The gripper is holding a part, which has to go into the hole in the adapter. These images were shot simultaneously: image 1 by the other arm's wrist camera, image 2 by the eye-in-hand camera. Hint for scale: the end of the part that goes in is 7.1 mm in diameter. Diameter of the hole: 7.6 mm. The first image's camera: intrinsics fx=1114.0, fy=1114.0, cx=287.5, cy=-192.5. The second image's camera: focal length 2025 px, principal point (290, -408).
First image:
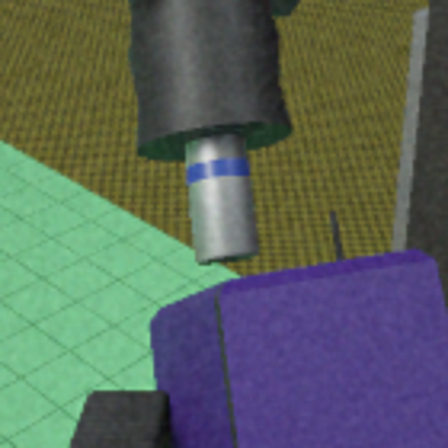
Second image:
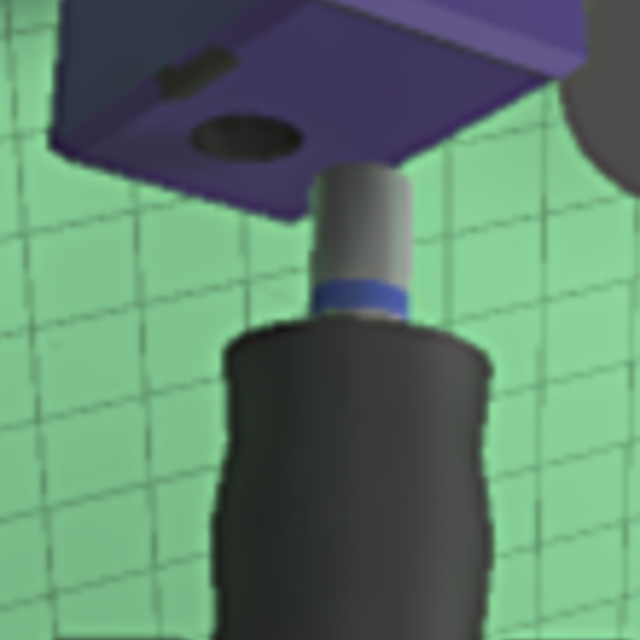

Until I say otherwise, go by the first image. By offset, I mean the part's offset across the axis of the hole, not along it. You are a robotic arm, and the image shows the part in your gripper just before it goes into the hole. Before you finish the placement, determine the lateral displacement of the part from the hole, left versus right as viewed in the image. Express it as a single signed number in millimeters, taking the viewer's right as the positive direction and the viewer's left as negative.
-5.6 mm
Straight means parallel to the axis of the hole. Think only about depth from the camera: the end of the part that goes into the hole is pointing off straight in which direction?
Toward the camera
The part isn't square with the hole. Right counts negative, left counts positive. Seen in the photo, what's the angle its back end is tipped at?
-2°
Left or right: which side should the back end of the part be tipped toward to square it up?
Left
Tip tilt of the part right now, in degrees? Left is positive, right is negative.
+2°
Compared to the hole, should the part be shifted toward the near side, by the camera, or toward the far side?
Toward the far side, 6.2 mm.
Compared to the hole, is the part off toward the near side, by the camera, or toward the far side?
Toward the near side, 6.2 mm.
